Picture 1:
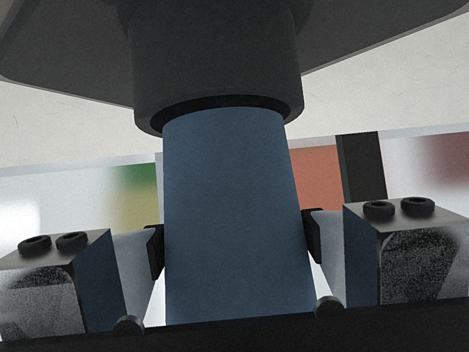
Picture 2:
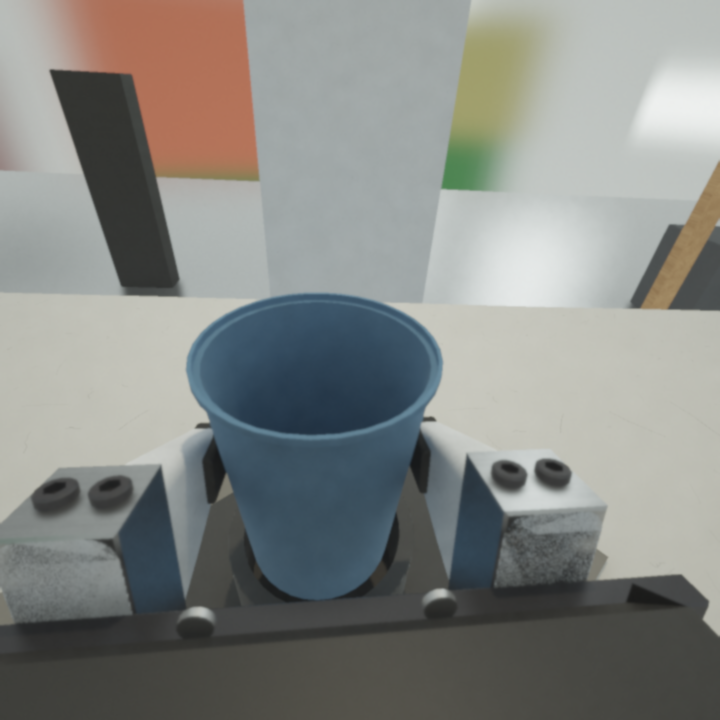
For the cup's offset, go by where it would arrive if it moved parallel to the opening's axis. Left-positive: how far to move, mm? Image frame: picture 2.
-1 mm

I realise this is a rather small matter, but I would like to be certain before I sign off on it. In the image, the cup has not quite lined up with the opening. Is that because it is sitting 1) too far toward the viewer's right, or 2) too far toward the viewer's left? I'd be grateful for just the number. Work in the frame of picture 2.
2

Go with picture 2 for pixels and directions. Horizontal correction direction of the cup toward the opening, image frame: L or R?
R

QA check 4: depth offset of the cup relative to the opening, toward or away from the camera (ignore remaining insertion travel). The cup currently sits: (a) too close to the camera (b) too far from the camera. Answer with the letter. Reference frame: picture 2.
a

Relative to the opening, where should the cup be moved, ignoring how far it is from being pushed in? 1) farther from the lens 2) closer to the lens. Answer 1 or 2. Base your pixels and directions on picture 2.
1

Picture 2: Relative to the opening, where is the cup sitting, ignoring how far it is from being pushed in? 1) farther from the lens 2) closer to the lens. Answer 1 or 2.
2
